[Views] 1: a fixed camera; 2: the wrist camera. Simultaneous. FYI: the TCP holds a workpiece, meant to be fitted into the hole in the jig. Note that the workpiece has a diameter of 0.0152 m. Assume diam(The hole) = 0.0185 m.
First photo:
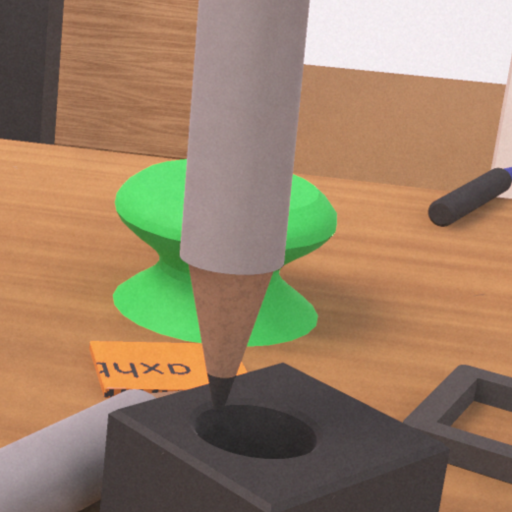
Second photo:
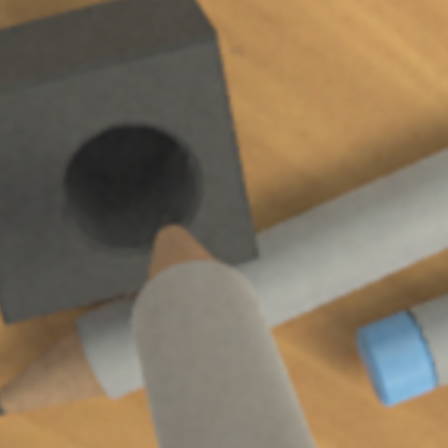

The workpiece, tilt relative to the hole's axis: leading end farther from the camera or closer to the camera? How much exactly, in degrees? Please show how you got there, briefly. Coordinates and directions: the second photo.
If it were straight, the workpiece would be seen about 27° from end-on
It's seen about 29° from end-on
Its tail end leans 29 - 27 = 2° farther from the camera, so its leading end points closer to the camera
Answer: 2° closer
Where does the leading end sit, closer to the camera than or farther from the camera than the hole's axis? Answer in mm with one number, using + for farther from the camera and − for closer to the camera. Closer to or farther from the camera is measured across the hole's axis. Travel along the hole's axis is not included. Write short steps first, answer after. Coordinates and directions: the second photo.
The second photo: leading end at (166, 219), hole at (130, 190)
The first photo: leading end at (218, 408), hole at (255, 426)
Let g be the gap along the axis, d the offset away from the second photo's camera, and s the offset to the right in the second photo
s ≈ 3.6 mm
In the second photo it looks 5.0 mm out along the axis: 0.43 g + 0.9 d - 0.03 s = 5.0
In the first photo it looks 1.9 mm out along the axis: 0.9 g + 0.28 d - 0.34 s = 1.9
Solving: g = 2.0 mm, d = 4.7 mm
Answer: 4.7
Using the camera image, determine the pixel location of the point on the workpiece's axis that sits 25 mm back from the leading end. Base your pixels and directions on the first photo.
(232, 252)
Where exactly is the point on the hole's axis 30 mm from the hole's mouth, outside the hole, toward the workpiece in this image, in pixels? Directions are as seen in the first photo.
(279, 240)
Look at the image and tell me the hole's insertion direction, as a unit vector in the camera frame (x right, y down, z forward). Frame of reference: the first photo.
[-0.05, 0.94, 0.33]
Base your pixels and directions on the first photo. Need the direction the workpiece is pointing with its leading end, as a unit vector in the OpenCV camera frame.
[-0.03, 0.95, 0.30]
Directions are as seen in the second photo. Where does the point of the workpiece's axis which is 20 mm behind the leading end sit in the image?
(189, 297)
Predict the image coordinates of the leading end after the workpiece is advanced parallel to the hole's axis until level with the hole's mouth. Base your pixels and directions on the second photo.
(164, 212)
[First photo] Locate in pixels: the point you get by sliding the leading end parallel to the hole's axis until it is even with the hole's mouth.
(217, 420)
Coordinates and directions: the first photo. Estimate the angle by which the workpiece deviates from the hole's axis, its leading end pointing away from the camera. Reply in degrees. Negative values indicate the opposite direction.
-2
